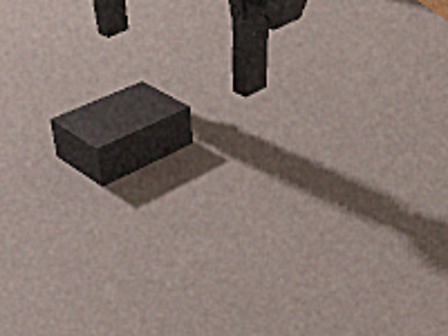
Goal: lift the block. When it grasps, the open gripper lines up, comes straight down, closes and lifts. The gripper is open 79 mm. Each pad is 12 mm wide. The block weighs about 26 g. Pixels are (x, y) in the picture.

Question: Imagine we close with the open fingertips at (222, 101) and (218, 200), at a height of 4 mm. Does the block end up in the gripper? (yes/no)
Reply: no
